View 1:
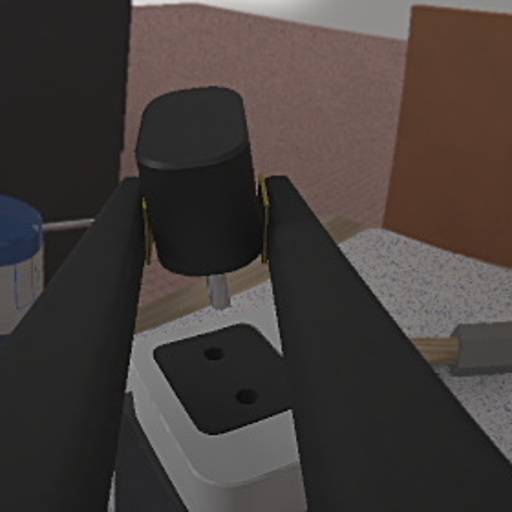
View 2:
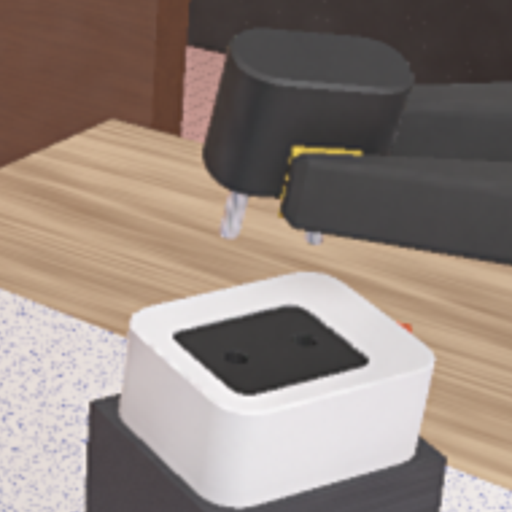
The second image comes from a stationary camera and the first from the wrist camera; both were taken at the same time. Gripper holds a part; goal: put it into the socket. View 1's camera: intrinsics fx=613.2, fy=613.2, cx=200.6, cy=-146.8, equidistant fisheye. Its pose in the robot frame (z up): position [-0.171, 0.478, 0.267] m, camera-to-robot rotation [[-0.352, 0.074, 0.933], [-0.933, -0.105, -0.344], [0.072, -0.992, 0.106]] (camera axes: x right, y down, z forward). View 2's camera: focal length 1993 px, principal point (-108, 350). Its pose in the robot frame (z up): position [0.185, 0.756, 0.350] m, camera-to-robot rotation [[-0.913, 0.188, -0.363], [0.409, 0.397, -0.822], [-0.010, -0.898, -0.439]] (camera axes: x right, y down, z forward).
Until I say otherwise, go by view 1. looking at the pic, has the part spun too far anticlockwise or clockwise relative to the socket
clockwise
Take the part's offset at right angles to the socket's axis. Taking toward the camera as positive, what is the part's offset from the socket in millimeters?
-5 mm
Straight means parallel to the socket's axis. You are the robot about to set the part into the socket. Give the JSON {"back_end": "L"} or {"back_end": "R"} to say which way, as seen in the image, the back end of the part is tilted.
{"back_end": "L"}
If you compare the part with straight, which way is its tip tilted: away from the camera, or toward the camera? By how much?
Away from the camera, 4.2 degrees
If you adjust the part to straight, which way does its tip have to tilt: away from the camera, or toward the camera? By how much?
Toward the camera, 4.2 degrees
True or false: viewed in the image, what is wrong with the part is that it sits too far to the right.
False
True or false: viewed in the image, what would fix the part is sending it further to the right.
True
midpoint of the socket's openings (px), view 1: (229, 374)
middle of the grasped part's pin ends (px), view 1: (220, 279)
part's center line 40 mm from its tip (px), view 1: (195, 140)
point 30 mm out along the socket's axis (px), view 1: (228, 288)
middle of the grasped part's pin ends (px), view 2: (270, 237)
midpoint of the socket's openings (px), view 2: (270, 348)
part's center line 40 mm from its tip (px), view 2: (316, 78)
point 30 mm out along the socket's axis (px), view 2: (289, 231)
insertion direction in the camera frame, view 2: [-0.04, 0.85, 0.53]
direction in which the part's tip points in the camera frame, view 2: [-0.12, 0.78, 0.61]
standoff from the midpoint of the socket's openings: 29 mm
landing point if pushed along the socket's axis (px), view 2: (252, 351)
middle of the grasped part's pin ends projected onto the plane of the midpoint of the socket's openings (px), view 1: (222, 363)
